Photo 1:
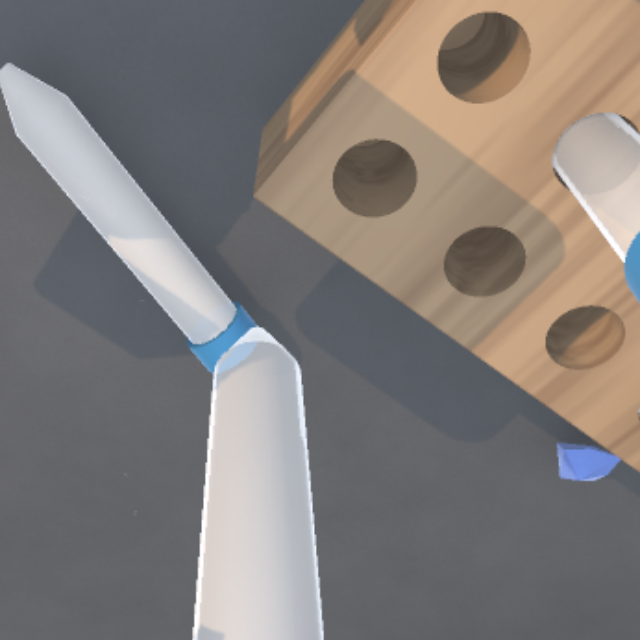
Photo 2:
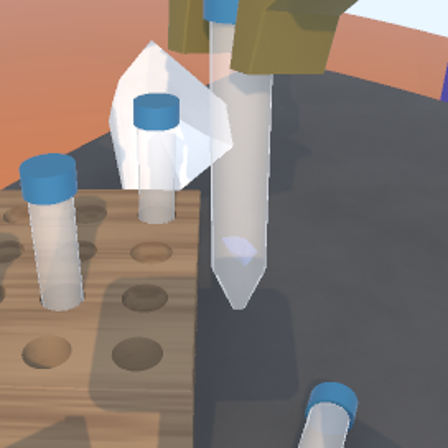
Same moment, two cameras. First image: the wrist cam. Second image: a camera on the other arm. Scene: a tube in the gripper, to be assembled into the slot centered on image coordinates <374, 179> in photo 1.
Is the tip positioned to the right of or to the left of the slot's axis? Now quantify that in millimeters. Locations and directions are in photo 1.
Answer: left, 23 mm
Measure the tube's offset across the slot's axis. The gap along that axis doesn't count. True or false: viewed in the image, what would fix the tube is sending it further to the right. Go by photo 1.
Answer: True
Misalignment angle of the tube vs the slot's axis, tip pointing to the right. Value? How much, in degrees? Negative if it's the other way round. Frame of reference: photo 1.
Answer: -3
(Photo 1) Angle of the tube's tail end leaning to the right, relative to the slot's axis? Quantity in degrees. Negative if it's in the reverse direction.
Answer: +3
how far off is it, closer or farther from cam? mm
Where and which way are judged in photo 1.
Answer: farther, 21 mm
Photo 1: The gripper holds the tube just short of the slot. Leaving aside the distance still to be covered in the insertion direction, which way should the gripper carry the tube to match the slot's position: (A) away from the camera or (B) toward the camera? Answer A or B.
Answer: B
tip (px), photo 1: (257, 335)
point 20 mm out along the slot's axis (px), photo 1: (383, 223)
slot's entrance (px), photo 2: (137, 353)
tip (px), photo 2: (238, 306)
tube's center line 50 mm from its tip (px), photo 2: (240, 144)
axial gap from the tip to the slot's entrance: 23 mm
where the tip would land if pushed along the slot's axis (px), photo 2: (234, 364)
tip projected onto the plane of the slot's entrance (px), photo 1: (262, 275)
